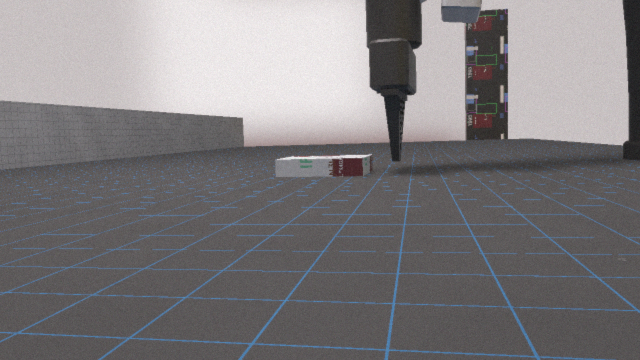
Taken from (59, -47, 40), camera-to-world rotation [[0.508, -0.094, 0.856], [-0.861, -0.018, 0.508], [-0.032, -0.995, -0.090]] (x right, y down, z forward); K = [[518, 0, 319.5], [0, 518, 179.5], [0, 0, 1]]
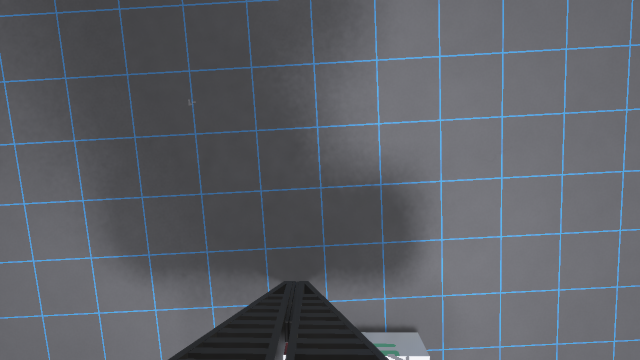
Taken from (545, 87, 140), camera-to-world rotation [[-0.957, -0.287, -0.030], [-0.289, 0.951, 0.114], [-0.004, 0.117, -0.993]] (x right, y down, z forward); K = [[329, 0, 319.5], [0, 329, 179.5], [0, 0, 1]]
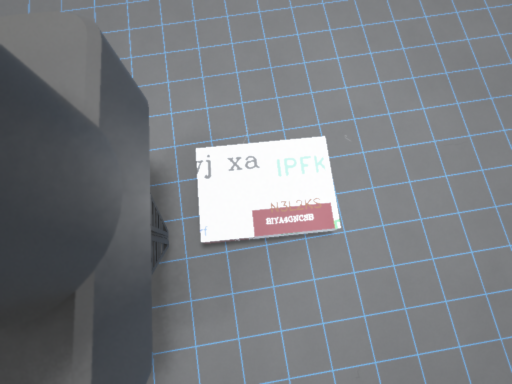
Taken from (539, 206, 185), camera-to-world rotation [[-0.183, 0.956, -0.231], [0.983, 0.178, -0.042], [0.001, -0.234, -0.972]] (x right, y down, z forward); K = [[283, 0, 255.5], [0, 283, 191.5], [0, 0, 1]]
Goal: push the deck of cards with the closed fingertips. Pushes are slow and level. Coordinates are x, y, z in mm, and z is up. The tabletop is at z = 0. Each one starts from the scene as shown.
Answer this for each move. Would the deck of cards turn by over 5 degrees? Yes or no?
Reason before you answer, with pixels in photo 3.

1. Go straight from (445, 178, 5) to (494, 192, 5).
Center of mass: (265, 190)
Path: (239, 116) to (246, 186)
Looking along the push, its line passes 12 mm right of the center of mass.
Pushing on the right turns it counterclockwise.
Answer: Yes

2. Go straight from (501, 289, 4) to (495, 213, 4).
Center of mass: (265, 190)
Path: (393, 224) to (278, 194)
The line of the push goes through the center of mass.
That leaves almost no lever to turn it.
Answer: No

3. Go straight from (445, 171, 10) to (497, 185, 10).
Center of mass: (265, 190)
Path: (229, 111) to (234, 187)
Looking along the push, its line passes 19 mm right of the center of mass.
Pushing on the right turns it counterclockwise.
Answer: Yes

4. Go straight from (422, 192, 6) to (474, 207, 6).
Center of mass: (265, 190)
Path: (265, 90) to (274, 163)
Looking along the push, its line passes 8 mm left of the center of mass.
Pushing on the left turns it clockwise.
Answer: Yes

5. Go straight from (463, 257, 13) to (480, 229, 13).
Center of mass: (265, 190)
Path: (353, 156) to (307, 173)
The line of the push goes through the center of mass.
That leaves almost no lever to turn it.
Answer: No

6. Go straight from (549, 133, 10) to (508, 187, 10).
Center of mass: (265, 190)
Path: (132, 254) to (233, 205)
The line of the push goes through the center of mass.
That leaves almost no lever to turn it.
Answer: No

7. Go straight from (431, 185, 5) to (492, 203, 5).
Center of mass: (265, 190)
Path: (253, 100) to (263, 187)
Looking along the push, its line passes 1 mm right of the center of mass.
That leaves almost no lever to turn it.
Answer: No

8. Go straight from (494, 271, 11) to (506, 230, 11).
Center of mass: (265, 190)
Path: (370, 207) to (303, 214)
Looking along the push, its line passes 18 mm left of the center of mass.
Pushing on the left turns it clockwise.
Answer: Yes
